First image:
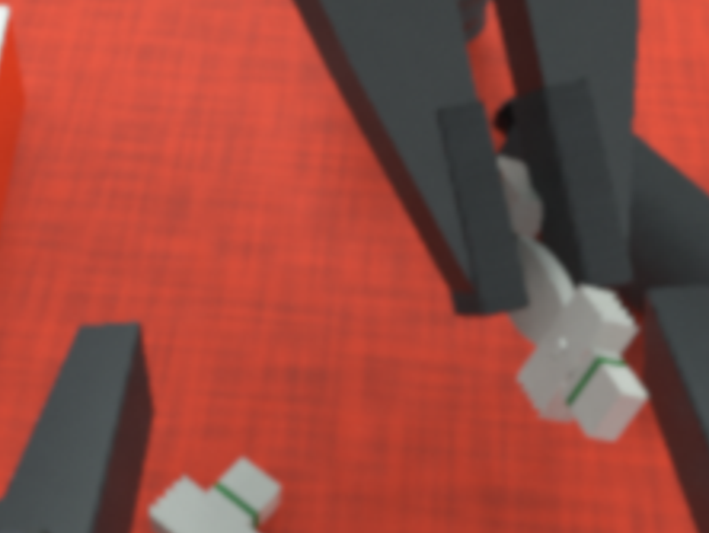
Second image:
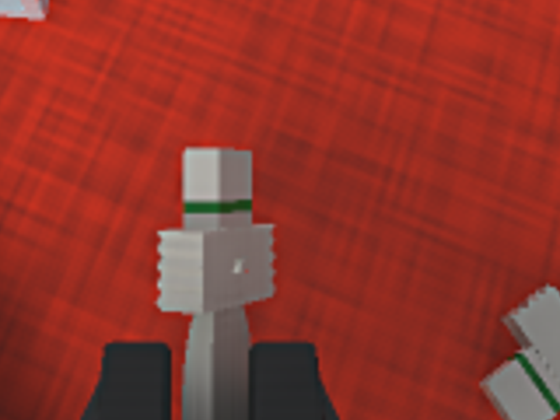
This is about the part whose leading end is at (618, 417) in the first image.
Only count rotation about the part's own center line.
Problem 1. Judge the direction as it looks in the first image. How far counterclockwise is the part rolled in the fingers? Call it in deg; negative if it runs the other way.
-29.8
